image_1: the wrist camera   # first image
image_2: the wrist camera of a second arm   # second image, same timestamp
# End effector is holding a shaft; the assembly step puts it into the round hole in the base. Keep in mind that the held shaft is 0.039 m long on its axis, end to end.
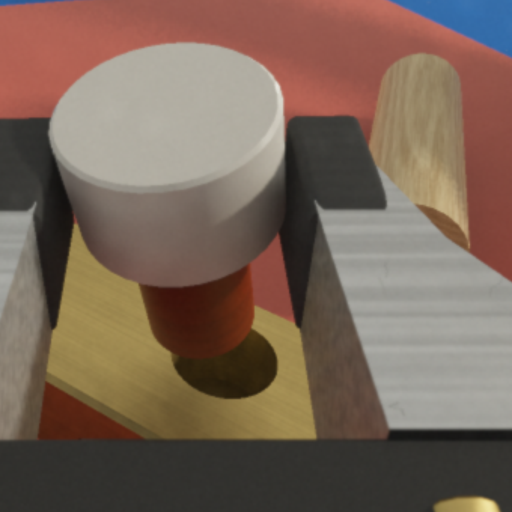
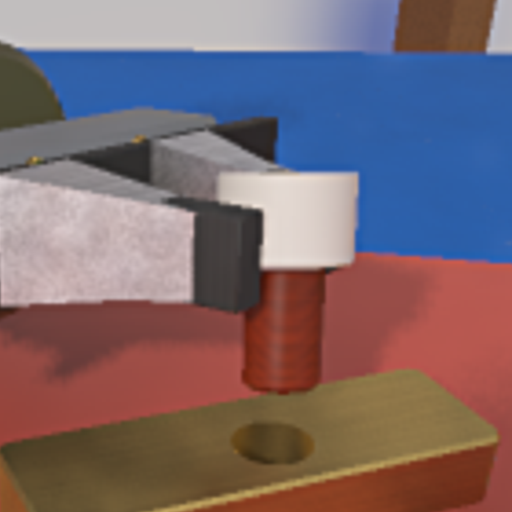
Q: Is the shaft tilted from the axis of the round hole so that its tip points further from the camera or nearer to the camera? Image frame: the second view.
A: Nearer

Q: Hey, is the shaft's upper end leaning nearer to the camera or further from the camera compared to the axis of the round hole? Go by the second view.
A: Further

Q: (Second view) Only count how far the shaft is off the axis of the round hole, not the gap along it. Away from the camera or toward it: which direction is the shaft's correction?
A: Toward the camera.

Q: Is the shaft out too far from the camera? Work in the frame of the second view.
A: Yes

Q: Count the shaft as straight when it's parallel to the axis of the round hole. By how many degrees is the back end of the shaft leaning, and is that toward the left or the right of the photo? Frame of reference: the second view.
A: 4.1°, toward the left.
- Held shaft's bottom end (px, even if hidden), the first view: (202, 317)
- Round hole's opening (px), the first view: (224, 356)
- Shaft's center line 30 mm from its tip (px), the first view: (174, 167)
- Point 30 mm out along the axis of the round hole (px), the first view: (253, 196)
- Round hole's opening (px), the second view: (272, 442)
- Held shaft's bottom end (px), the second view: (281, 387)
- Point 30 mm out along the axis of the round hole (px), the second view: (287, 298)
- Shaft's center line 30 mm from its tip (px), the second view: (286, 225)
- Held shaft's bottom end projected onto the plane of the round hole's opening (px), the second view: (276, 430)
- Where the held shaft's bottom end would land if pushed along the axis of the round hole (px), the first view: (195, 363)
